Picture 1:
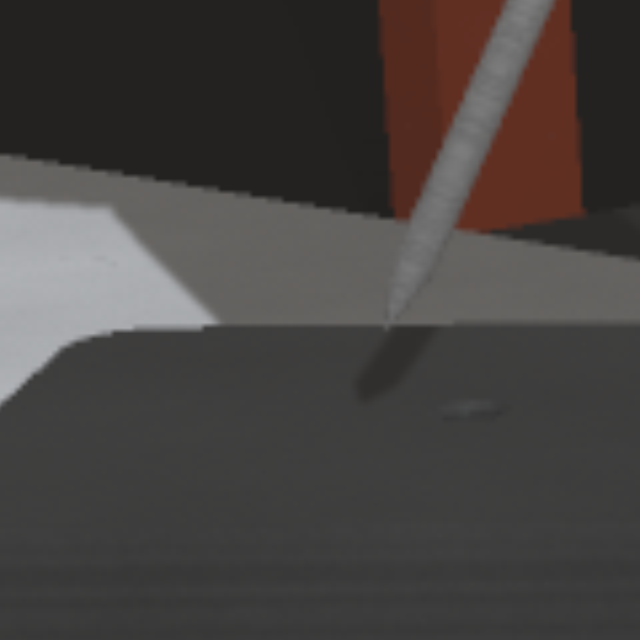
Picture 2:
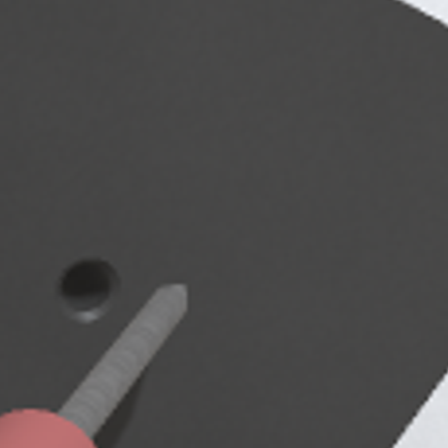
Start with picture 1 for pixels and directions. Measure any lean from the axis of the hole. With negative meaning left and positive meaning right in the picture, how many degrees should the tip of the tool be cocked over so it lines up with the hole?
27°
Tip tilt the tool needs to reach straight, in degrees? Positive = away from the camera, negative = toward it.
+7°
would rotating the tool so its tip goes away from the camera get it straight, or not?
yes
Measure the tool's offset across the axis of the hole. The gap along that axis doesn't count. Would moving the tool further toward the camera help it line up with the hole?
No
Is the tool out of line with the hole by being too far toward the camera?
Yes
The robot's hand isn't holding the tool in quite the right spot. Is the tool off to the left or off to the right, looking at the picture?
It's off to the left.
